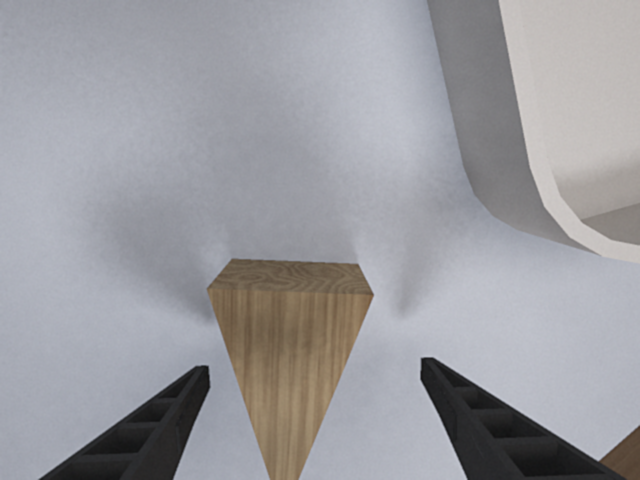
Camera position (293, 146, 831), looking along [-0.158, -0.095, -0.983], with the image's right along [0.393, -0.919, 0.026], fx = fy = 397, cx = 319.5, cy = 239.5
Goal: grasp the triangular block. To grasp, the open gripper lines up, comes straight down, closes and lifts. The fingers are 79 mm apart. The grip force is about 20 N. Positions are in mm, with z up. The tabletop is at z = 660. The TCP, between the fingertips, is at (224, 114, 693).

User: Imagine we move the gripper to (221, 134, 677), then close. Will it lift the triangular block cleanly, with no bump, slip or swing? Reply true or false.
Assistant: true

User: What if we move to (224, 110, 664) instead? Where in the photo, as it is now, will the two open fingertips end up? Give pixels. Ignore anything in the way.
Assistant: (235, 345) and (411, 339)
